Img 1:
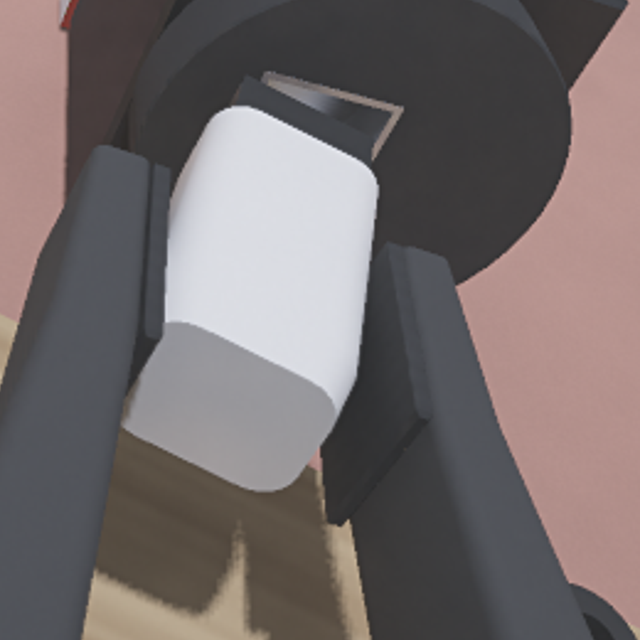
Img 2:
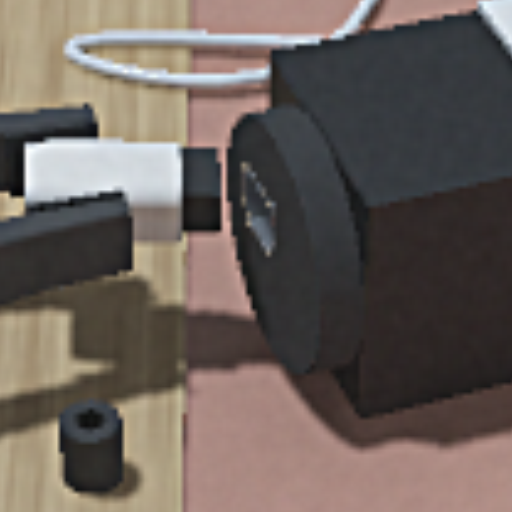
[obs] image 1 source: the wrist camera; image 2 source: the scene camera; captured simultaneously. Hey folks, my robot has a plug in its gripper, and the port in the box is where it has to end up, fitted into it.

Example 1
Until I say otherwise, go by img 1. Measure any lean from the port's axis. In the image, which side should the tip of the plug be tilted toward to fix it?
Left
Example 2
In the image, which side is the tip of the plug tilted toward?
Right
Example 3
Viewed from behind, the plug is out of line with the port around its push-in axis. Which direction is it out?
Clockwise
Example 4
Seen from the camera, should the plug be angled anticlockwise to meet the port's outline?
Yes
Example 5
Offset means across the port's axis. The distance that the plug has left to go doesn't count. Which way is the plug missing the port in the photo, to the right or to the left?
It's missing it to the left.
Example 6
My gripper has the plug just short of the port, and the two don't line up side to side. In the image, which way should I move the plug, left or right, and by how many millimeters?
Right, 3.7 mm
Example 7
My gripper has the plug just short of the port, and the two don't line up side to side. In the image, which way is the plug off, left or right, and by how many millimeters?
Left, 3.7 mm
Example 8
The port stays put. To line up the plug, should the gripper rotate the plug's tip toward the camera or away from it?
Rotate the tip 11° toward the camera.
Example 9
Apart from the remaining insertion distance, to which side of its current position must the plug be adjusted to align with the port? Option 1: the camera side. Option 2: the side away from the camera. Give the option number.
2
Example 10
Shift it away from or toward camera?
Away
